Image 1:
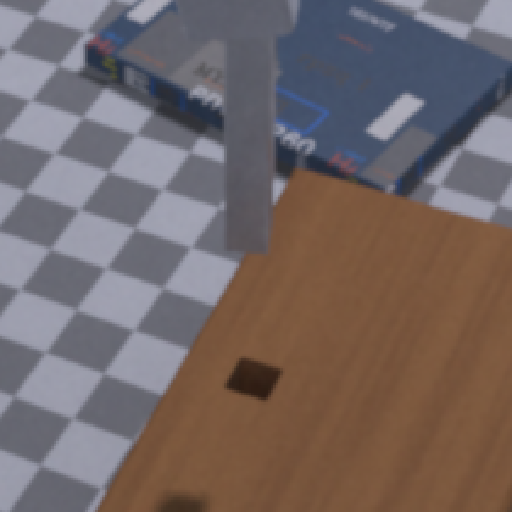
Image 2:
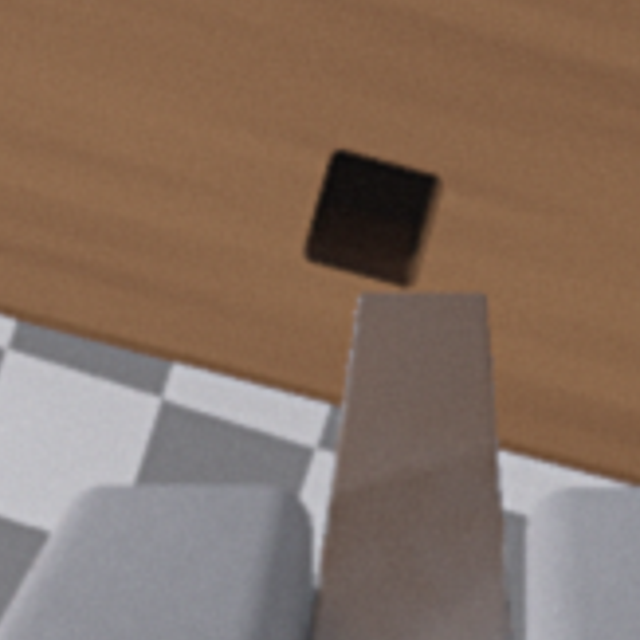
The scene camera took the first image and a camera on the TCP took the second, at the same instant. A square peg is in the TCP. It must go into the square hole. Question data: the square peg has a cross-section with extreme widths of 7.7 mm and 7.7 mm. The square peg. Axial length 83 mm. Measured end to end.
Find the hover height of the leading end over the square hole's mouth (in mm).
40.9 mm
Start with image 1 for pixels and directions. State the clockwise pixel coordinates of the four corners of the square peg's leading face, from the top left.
(229, 219), (272, 223), (267, 254), (223, 250)
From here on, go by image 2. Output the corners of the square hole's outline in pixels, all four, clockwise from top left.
(332, 145), (447, 177), (414, 291), (300, 260)
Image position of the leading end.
(422, 356)
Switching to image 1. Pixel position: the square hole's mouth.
(253, 378)
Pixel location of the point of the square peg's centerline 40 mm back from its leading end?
(250, 60)
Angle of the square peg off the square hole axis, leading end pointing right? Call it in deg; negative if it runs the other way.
0
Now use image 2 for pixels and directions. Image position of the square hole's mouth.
(373, 218)
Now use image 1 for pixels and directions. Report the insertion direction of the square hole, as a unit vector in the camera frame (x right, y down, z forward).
[0.03, 0.70, 0.71]
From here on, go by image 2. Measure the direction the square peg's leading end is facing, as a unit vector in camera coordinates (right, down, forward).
[-0.04, -0.05, 1.00]
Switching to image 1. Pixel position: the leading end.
(248, 237)
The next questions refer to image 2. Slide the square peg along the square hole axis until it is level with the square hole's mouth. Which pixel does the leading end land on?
(426, 231)
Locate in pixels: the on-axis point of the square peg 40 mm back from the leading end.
(415, 555)
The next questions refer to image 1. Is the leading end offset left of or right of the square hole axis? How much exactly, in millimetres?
left, 1.4 mm
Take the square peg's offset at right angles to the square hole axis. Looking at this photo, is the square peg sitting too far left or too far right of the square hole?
It's sitting too far left.
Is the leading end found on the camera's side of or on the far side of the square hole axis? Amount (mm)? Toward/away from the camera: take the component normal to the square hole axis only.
camera's side, 3.8 mm
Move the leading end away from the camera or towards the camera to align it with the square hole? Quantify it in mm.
away, 3.8 mm
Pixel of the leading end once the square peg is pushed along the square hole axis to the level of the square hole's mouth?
(246, 393)
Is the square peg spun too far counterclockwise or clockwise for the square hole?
Counterclockwise
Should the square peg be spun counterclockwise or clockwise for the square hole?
Clockwise
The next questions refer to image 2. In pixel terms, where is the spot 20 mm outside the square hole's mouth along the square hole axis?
(366, 272)
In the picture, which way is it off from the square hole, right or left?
right
